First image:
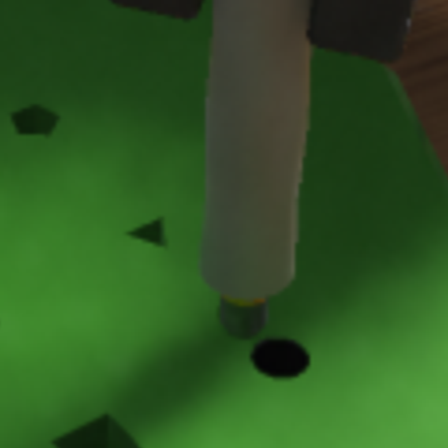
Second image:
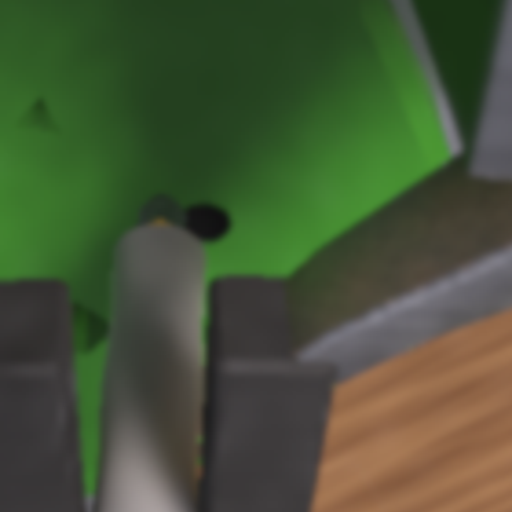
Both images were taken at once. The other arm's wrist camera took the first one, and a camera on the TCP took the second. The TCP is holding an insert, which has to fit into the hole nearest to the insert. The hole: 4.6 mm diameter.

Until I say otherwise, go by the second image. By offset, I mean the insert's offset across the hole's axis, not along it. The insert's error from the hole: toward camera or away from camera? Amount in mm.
Toward camera, 2.3 mm.

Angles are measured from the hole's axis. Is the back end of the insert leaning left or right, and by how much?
Left, 2°

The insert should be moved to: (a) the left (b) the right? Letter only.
b
